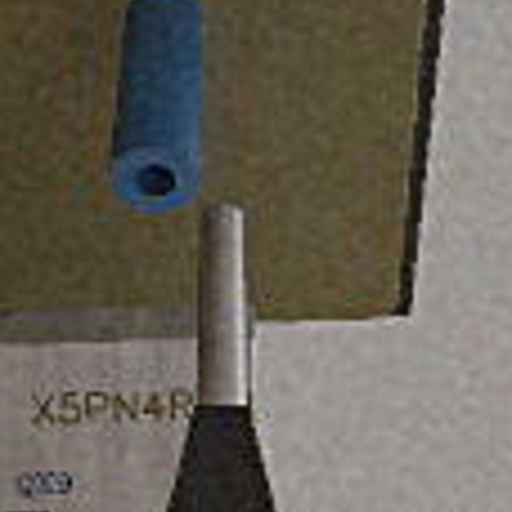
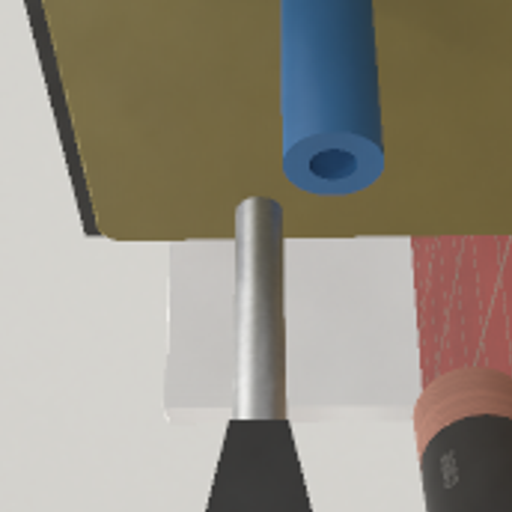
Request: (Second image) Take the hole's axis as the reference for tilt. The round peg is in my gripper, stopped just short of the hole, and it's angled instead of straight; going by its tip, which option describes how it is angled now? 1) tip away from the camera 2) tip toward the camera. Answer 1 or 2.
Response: 1

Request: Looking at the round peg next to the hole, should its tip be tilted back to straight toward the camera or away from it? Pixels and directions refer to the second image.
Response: Its tip should be tilted back toward the camera.

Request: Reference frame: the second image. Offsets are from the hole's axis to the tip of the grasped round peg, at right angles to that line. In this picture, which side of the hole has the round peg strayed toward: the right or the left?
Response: It has strayed toward the left.
